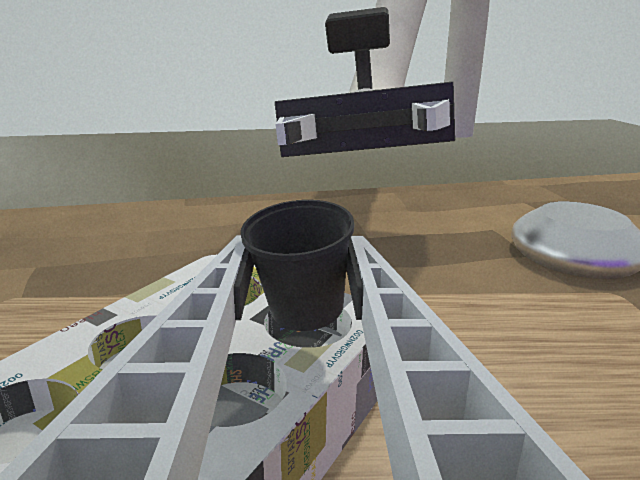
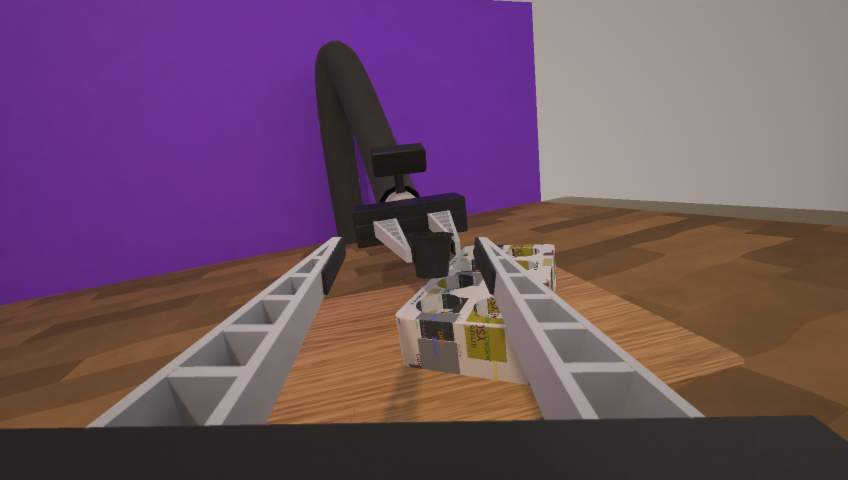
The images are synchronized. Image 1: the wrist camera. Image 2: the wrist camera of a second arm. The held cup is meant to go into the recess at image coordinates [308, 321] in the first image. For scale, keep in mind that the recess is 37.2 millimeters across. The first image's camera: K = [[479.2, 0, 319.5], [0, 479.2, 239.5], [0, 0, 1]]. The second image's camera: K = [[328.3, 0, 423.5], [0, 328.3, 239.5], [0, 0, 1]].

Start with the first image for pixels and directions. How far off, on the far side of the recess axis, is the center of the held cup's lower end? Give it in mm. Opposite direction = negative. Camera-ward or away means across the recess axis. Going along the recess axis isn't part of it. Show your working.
The first image: leading end at [307, 306], recess at [308, 321]
The second image: leading end at [432, 275], recess at [438, 303]
Let g be the gap along the axis, d the offset away from the first image's camera, and s the offset to the right in the first image
s ≈ -0.4 mm
In the first image it looks 5.3 mm out along the axis: 0.83 g + 0.55 d = 5.3
In the second image it looks 23.6 mm out along the axis: 0.91 g - 0.4 d - 0.06 s = 23.6
Solving: g = 18.1 mm, d = -17.7 mm
Answer: -17.7

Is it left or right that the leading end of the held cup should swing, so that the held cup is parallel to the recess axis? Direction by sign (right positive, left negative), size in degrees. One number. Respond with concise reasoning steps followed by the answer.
Leading end at [307, 306]
30 mm back along its center line: [298, 238]
If it were straight, that would be at [307, 233]
The difference has a component of 8.9 px left
At about 2.88 px/mm, that's 8.9 / 2.88 = 3.1 mm
Its rear end leans asin(3.1 / 30) = 6° that way, so its leading end points right
Answer: -6

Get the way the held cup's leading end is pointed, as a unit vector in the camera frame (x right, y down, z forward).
[0.08, 0.86, 0.51]

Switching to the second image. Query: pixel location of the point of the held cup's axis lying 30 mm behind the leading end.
[430, 240]

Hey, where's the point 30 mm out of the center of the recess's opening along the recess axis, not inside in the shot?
[434, 267]

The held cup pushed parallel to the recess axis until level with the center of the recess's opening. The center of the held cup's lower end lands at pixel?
[434, 295]

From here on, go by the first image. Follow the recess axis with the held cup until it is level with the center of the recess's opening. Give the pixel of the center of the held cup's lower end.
[307, 346]
